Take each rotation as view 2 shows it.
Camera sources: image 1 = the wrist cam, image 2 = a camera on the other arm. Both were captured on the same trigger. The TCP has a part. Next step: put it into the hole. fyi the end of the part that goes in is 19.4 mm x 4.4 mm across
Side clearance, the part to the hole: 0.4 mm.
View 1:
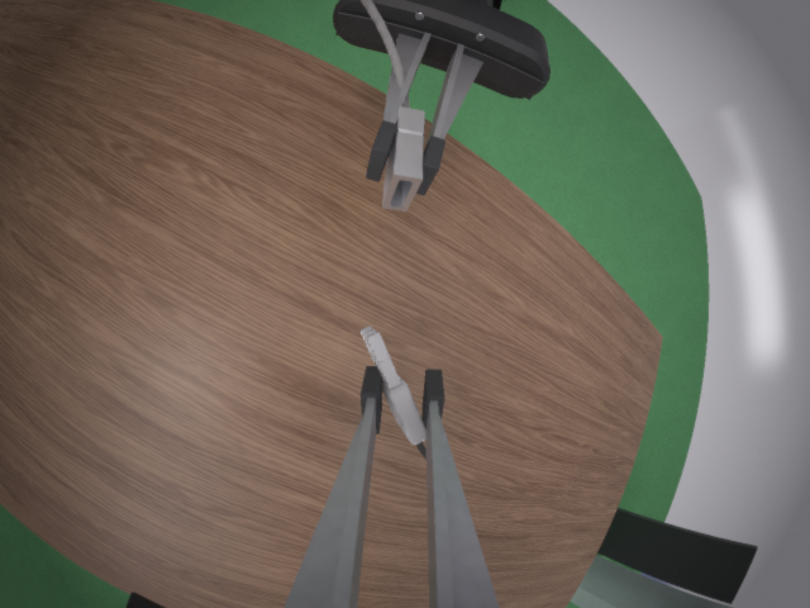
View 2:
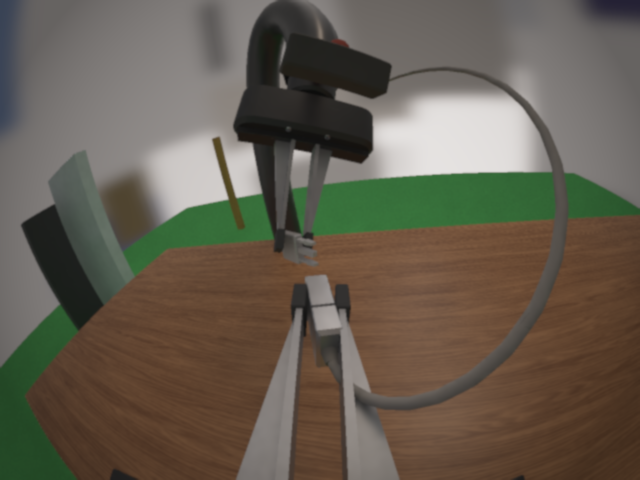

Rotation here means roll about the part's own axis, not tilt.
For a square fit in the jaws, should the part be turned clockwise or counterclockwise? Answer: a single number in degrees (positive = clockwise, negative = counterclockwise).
18.7
